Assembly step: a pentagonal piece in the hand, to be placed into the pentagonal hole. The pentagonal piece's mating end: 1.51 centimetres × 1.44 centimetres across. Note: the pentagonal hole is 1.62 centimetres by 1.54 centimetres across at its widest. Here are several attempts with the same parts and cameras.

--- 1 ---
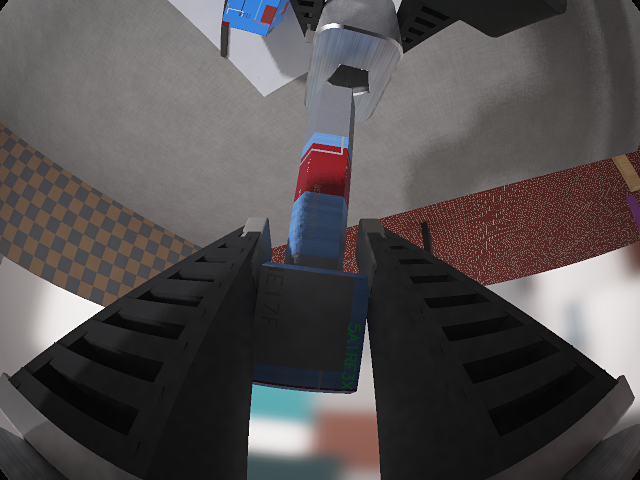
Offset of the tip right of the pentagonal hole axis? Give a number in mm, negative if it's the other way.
-4
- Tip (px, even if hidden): (335, 98)
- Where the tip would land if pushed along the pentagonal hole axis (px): (338, 78)

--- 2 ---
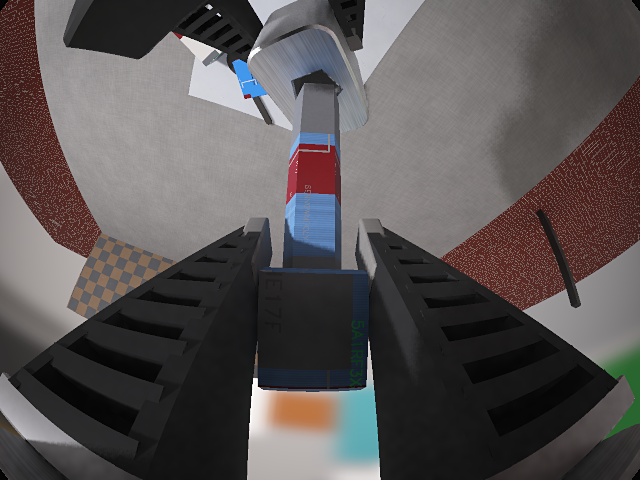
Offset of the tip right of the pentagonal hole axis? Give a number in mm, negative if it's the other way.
1
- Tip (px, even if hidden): (317, 96)
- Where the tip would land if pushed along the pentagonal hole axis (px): (317, 94)

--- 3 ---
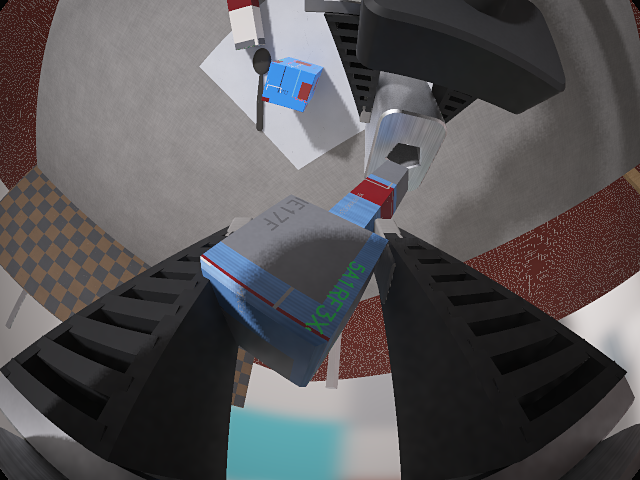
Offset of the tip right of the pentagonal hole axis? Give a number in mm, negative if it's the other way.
-6
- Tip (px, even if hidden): (393, 177)
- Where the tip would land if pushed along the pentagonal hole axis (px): (392, 158)

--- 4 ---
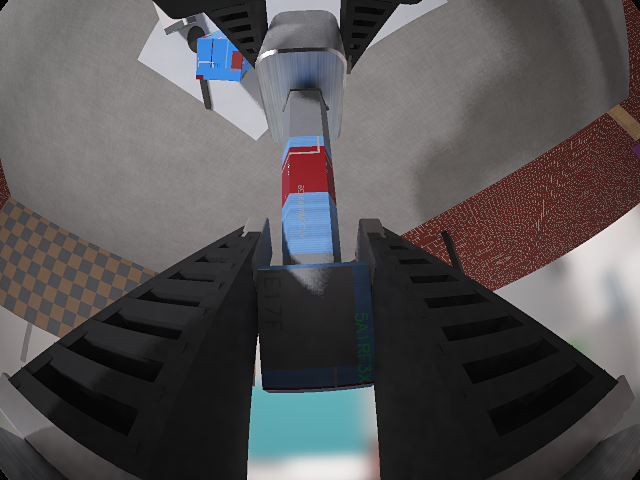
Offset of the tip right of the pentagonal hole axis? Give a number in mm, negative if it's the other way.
0
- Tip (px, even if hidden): (304, 103)
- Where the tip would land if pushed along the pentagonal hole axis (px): (305, 99)

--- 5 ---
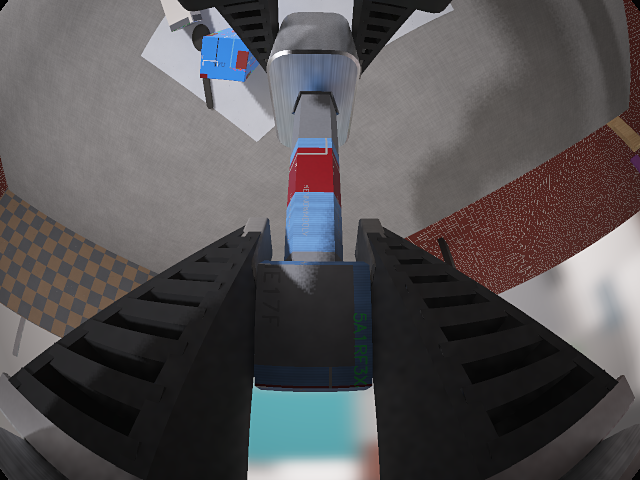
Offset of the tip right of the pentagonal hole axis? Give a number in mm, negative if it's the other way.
0
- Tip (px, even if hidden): (315, 107)
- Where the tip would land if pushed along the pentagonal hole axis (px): (315, 106)

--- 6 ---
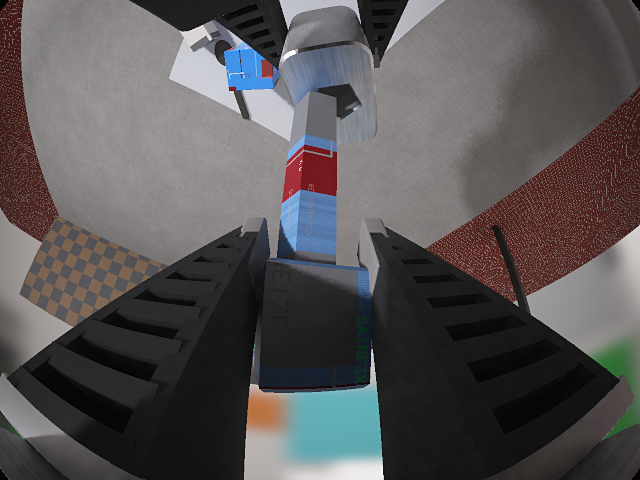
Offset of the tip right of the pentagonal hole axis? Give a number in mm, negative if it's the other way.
-7
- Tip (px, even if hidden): (317, 105)
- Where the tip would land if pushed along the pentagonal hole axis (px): (317, 105)

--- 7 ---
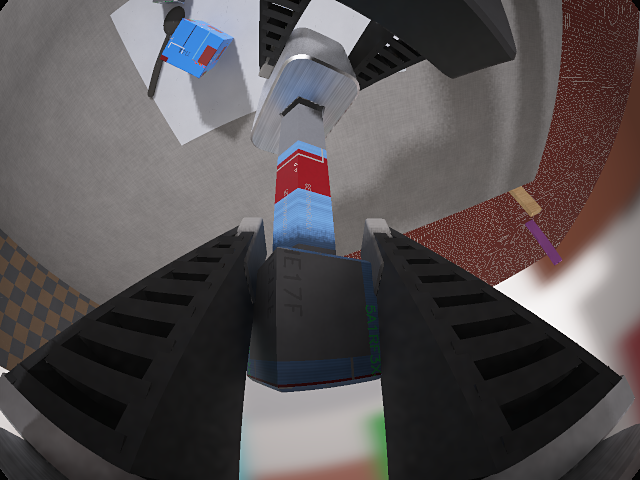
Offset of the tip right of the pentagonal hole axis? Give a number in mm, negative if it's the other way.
0
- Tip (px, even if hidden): (302, 119)
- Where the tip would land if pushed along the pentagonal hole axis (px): (302, 115)
